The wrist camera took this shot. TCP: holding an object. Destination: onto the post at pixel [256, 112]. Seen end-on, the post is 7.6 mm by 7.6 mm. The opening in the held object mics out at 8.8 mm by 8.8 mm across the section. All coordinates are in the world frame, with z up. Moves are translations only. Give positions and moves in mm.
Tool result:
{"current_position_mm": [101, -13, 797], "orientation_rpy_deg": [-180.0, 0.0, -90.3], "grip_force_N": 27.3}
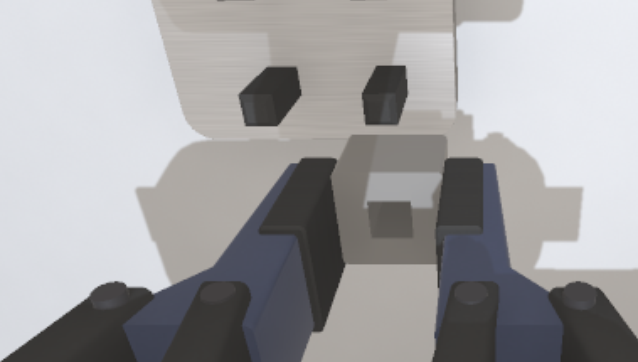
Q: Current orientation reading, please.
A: [-180.0, 0.0, -90.3]
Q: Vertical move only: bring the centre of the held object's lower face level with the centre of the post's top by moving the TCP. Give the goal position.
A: [101, -13, 791]
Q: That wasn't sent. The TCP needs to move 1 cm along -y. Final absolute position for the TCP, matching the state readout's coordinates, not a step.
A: [101, -23, 797]
